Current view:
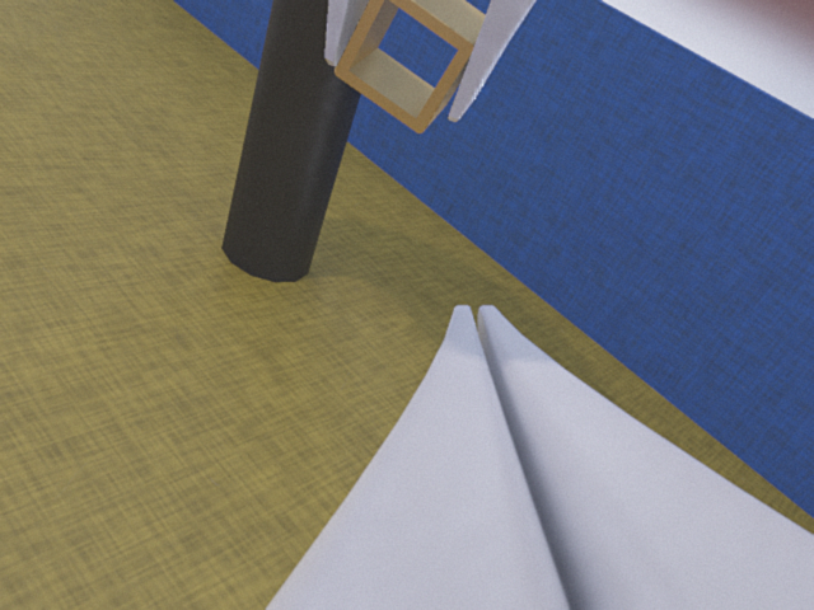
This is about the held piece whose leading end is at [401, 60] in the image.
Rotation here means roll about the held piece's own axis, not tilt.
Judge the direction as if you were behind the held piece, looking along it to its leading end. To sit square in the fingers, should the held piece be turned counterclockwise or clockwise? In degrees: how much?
11.4 degrees clockwise

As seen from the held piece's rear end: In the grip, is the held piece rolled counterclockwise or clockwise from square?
Counterclockwise

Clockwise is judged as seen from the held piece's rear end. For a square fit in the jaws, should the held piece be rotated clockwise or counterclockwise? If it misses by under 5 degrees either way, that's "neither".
Clockwise

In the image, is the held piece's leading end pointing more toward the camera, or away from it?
Toward
